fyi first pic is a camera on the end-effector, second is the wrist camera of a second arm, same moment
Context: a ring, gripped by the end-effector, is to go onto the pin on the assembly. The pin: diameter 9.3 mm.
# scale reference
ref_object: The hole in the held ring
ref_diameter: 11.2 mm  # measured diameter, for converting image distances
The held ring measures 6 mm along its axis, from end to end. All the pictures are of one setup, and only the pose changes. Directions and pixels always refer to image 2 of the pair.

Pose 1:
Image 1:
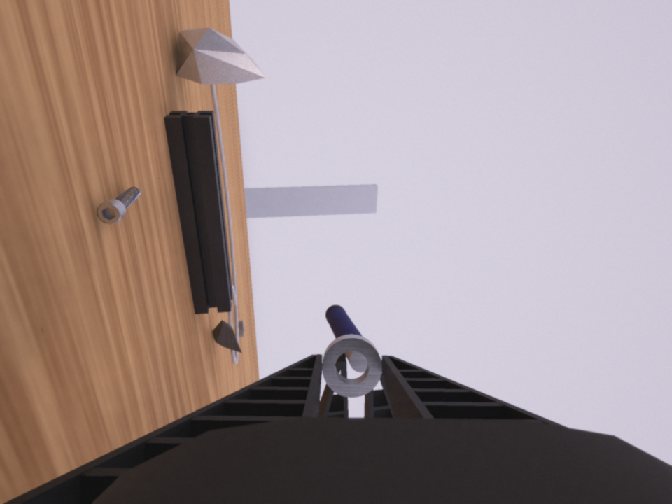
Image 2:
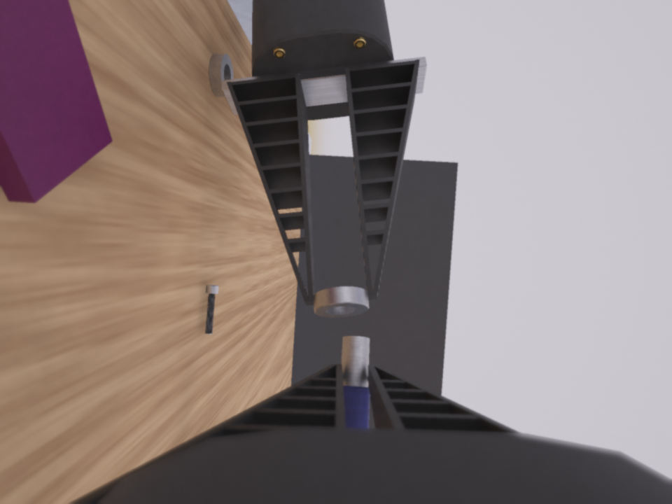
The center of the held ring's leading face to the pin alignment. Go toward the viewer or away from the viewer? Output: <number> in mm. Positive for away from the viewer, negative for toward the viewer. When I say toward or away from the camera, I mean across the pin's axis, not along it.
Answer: -3.1
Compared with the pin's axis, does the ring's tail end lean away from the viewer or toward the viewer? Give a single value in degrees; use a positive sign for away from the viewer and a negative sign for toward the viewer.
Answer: 4
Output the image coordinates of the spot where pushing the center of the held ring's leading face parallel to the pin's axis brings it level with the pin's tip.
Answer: (340, 338)
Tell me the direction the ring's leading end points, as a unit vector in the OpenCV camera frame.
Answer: [0.07, 0.92, -0.39]

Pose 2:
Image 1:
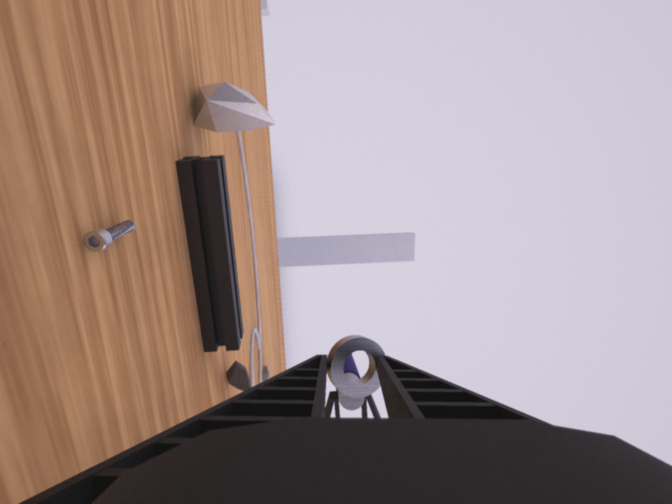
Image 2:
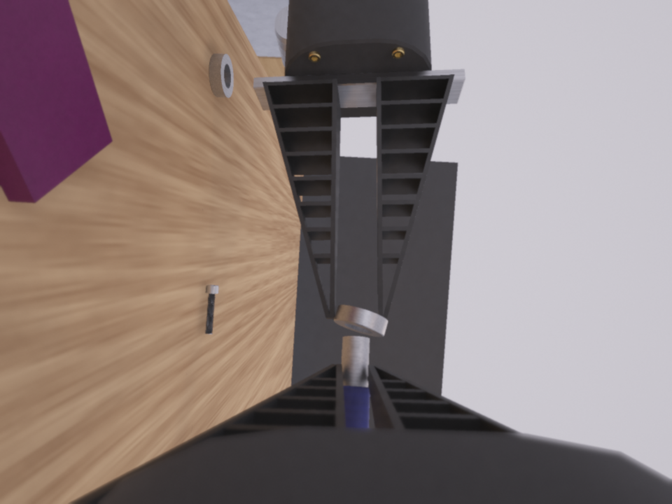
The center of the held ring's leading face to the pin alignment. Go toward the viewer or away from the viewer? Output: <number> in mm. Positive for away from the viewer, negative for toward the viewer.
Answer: -13.0
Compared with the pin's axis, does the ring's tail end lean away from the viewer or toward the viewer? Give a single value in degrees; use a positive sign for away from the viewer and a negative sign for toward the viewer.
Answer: 0
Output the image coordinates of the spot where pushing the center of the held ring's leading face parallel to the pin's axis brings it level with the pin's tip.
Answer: (357, 342)
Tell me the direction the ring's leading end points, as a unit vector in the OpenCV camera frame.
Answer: [-0.30, 0.91, -0.29]
